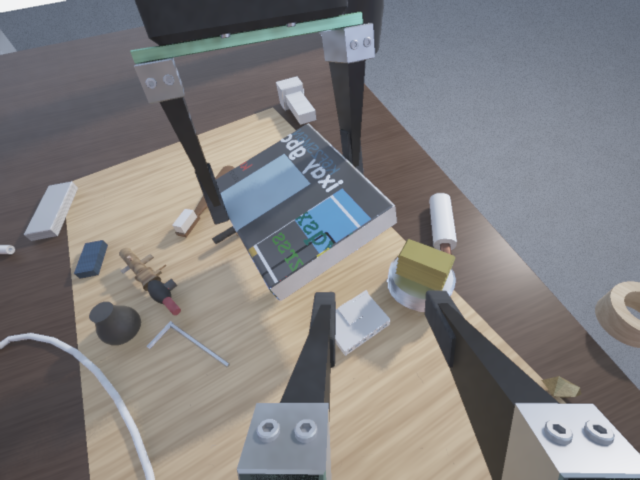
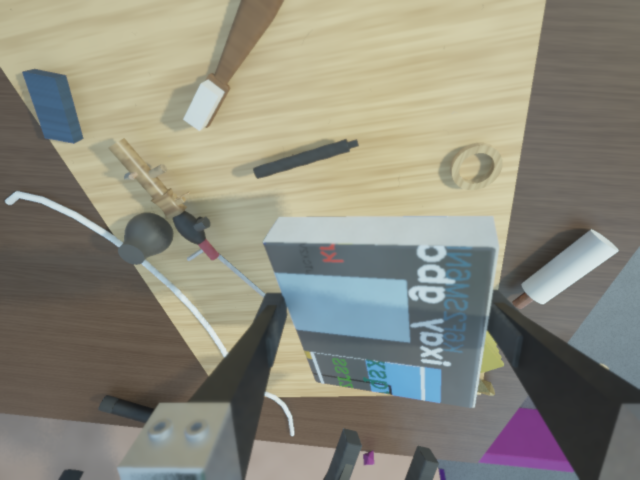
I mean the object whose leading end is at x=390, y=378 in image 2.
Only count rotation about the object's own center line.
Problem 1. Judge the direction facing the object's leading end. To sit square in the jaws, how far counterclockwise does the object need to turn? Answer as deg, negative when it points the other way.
-14
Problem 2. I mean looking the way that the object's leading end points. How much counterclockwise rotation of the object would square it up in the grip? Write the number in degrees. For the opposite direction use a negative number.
14
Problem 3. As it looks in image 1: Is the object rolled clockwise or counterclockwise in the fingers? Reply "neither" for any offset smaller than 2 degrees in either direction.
counterclockwise
